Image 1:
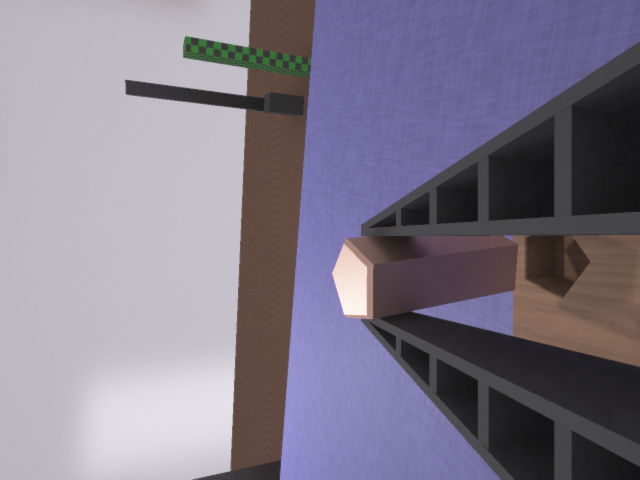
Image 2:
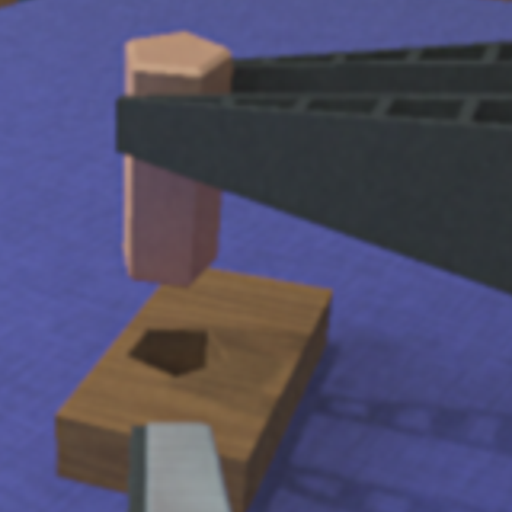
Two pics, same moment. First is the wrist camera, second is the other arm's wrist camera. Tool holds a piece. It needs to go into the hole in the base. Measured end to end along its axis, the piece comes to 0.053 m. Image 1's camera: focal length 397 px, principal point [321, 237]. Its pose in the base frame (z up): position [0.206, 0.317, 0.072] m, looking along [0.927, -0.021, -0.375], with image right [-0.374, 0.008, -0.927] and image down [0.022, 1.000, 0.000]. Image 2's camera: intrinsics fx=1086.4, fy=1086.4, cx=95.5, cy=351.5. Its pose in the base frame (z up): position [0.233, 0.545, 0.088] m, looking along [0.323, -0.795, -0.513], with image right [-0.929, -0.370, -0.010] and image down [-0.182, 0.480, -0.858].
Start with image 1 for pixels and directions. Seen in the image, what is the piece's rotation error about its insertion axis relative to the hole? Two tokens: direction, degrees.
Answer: anticlockwise 27.0
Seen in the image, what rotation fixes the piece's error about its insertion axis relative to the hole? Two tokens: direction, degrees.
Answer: clockwise 27.0
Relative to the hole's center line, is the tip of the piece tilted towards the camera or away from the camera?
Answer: away
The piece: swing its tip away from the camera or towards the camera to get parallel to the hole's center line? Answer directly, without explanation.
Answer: towards
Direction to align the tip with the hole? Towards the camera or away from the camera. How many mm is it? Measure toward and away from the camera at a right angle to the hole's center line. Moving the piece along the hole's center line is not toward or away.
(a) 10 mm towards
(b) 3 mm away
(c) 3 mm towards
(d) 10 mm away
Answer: c
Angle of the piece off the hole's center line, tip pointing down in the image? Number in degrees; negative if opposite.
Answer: -5.3
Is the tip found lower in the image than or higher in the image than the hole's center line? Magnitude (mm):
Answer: 0 mm
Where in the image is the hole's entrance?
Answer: [551, 259]
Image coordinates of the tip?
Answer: [493, 260]
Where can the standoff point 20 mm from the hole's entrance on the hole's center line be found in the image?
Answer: [507, 260]
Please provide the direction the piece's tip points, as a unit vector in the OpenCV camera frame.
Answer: [0.91, -0.09, 0.41]
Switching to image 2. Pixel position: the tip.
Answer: [167, 265]
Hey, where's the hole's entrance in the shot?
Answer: [177, 349]
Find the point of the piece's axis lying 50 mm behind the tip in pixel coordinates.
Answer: [175, 64]
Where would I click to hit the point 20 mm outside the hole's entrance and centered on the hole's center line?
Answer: [179, 277]
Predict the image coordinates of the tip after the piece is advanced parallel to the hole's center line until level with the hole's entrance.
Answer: [165, 346]
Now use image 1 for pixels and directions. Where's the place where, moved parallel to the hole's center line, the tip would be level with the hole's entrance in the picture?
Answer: [543, 259]
